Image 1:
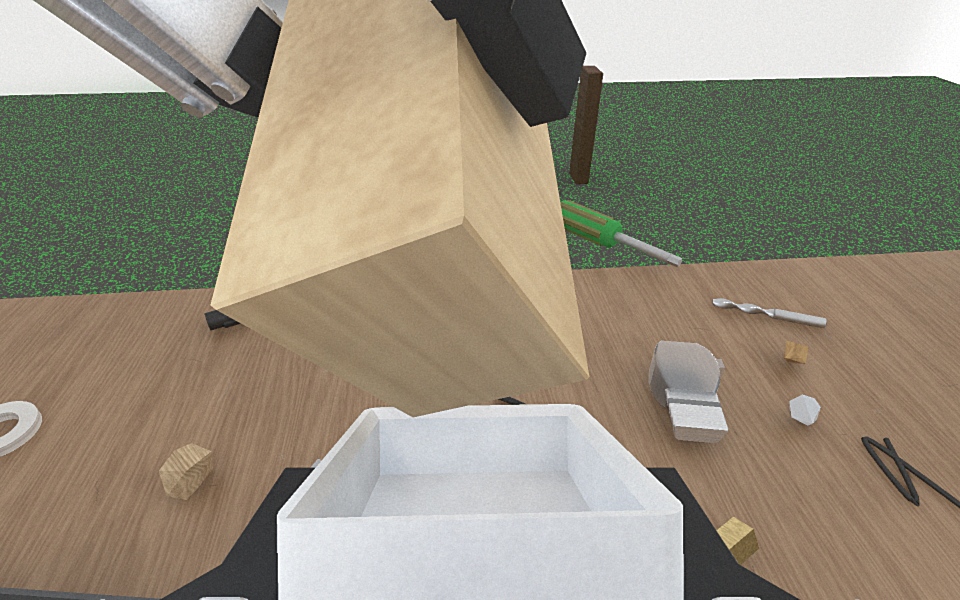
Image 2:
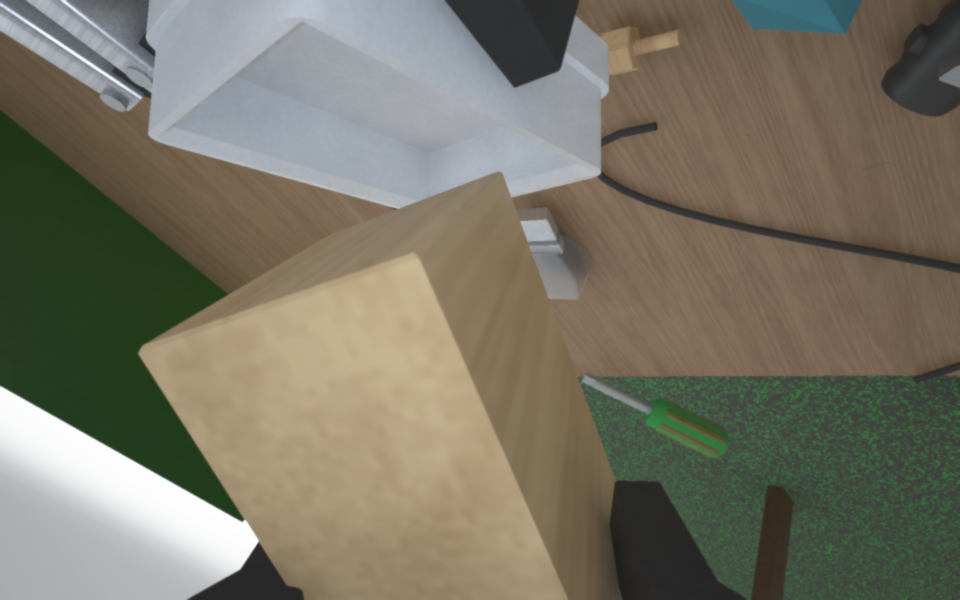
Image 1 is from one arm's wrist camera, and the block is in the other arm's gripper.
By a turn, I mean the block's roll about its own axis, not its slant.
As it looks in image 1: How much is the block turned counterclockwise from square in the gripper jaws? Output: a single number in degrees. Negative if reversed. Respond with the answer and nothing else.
-11
